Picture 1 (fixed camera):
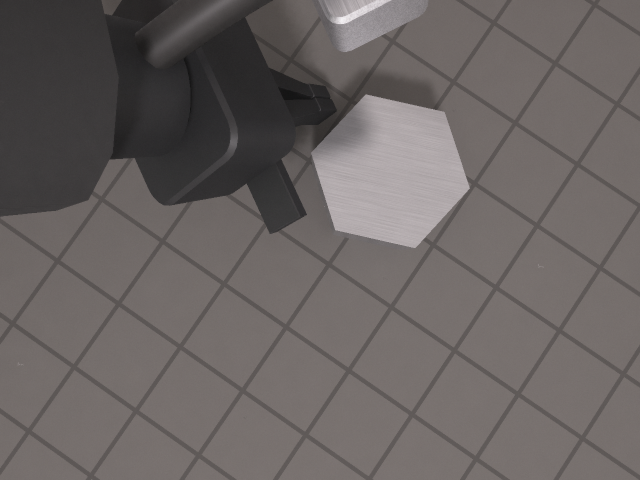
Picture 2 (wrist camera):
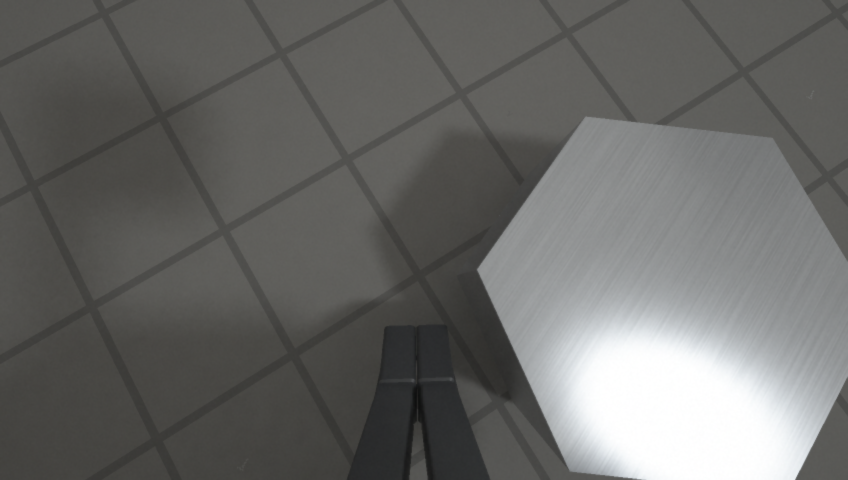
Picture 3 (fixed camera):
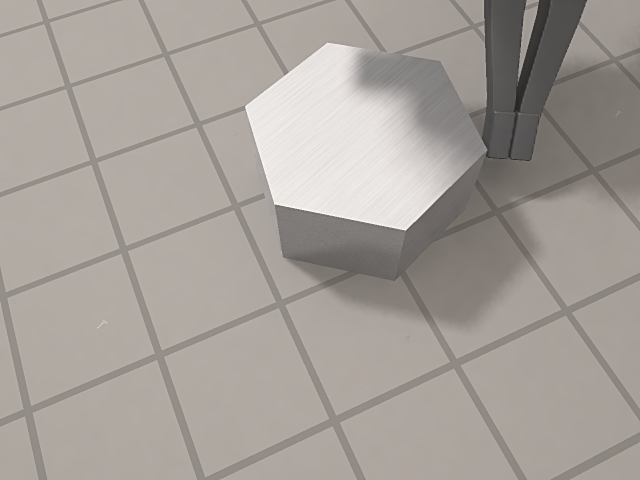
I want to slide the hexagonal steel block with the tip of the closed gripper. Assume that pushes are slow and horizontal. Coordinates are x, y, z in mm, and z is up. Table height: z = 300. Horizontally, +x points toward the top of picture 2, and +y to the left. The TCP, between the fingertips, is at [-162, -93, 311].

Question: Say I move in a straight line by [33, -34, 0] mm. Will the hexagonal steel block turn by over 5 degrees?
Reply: Yes.

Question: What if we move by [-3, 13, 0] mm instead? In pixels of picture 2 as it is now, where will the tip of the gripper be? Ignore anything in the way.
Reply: [370, 356]

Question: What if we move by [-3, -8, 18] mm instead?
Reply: [450, 371]
